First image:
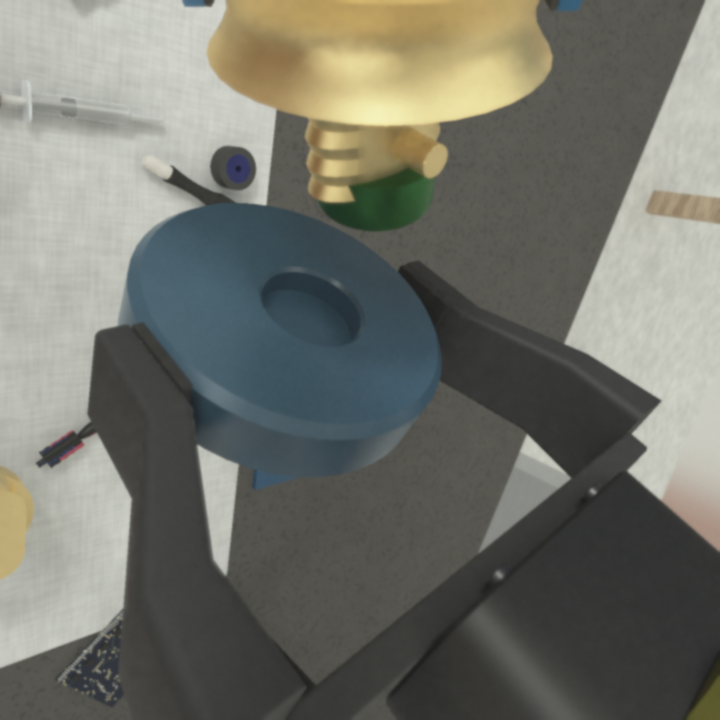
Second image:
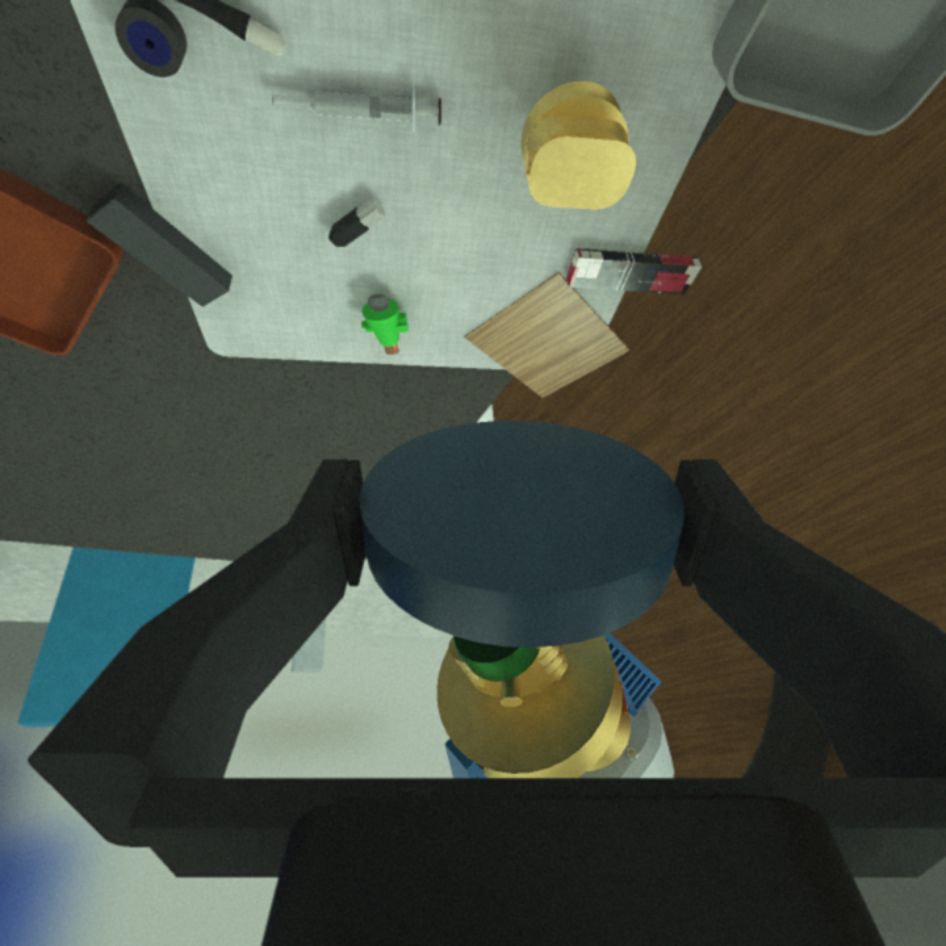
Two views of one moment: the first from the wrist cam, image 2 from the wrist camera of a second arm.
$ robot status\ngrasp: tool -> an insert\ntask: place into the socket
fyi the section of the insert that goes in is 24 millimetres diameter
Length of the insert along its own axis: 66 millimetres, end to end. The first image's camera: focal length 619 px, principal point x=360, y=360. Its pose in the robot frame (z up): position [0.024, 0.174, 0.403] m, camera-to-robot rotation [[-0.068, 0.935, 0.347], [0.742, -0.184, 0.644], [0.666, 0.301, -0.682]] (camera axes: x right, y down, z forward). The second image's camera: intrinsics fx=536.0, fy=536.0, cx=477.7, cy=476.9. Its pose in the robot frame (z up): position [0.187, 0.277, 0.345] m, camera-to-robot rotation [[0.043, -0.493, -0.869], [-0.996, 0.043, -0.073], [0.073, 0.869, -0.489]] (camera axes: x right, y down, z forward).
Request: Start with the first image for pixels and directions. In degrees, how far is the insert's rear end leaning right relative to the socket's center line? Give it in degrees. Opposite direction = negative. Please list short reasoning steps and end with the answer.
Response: Tip at x=374, y=198
30 mm back along its center line: x=379, y=46
If it were straight, that would be at x=443, y=57
The difference has a component of 62.7 px left
At about 5.82 px/mm, that's 62.7 / 5.82 = 10.8 mm
Its rear end leans asin(10.8 / 30) = 21° that way, so its tip points right
=> -21
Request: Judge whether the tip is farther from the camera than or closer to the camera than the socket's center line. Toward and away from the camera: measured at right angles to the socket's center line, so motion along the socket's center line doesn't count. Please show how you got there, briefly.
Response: The first image: tip at x=374, y=198, socket at x=313, y=304
The second image: tip at x=491, y=624, socket at x=509, y=544
Let g be the gap along the axis, d the offset away from the first image's camera, and s the offset to the right in the first image
s ≈ 1.6 mm
In the first image it looks 25.2 mm out along the axis: 0.79 g + 0.61 d = 25.2
In the second image it looks 22.4 mm out along the axis: 0.79 g - 0.32 d + 0.52 s = 22.4
Solving: g = 28.9 mm, d = 3.9 mm
=> Farther
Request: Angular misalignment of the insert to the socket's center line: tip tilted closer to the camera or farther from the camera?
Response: Farther
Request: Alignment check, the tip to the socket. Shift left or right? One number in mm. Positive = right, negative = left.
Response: -1.6
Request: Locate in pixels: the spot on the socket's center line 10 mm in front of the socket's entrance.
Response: x=329, y=272
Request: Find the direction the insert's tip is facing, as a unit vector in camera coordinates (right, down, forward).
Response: [-0.01, 0.67, 0.74]
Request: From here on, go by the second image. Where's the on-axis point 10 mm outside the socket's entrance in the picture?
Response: x=508, y=575
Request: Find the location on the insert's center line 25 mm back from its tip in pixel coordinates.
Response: x=516, y=665
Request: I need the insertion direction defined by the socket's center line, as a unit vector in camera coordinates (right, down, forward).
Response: [0.00, -0.86, -0.50]
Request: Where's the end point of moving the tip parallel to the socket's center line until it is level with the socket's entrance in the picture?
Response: x=492, y=542
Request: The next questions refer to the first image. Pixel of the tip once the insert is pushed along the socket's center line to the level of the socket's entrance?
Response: x=324, y=298
